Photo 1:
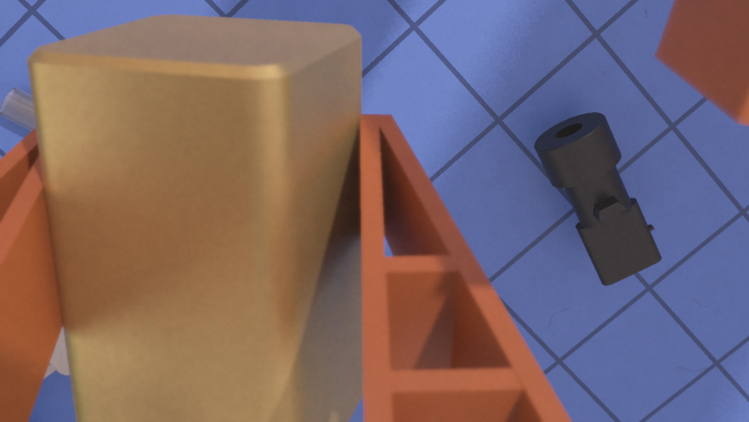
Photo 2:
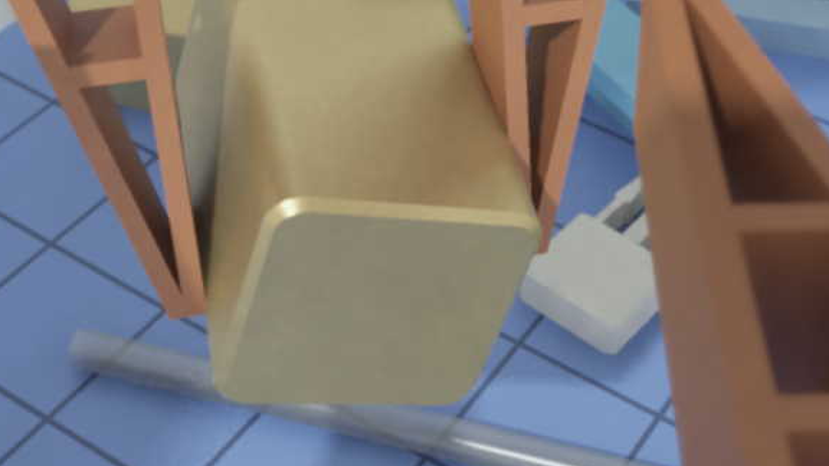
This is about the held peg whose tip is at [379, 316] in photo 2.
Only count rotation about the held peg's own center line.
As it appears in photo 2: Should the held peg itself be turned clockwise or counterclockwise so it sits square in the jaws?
Counterclockwise

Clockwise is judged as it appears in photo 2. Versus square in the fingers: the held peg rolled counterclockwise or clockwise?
Clockwise

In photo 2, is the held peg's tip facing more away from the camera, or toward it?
Toward
